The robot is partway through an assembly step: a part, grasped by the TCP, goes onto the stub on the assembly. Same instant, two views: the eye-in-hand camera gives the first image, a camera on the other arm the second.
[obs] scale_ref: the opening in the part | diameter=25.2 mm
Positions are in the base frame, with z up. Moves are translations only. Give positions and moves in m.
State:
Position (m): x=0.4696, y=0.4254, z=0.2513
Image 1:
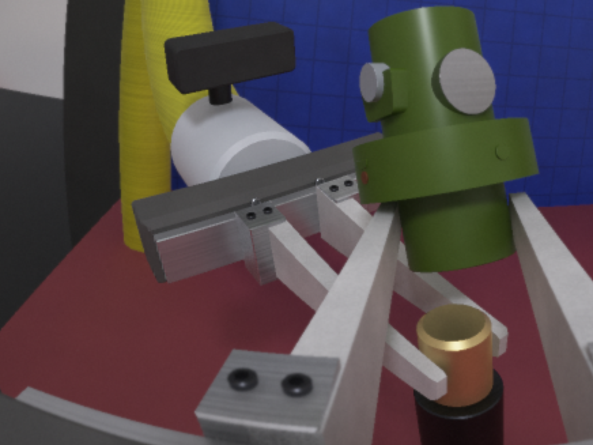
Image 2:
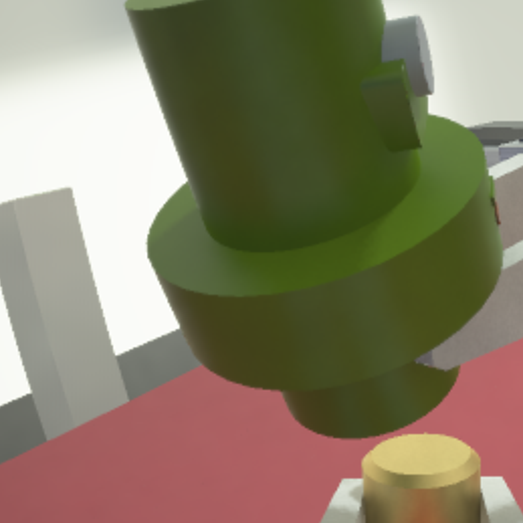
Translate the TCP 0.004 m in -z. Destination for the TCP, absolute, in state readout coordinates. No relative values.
x=0.4696, y=0.4254, z=0.2473
